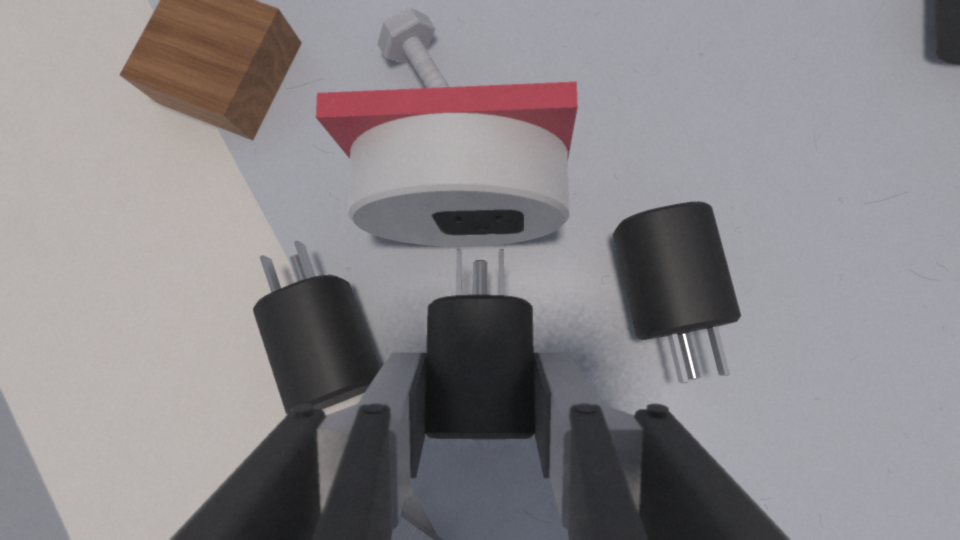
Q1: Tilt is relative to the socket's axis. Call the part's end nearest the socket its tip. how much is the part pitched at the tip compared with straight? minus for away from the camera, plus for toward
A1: -4°
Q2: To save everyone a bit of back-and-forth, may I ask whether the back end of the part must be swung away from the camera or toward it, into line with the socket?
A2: Away
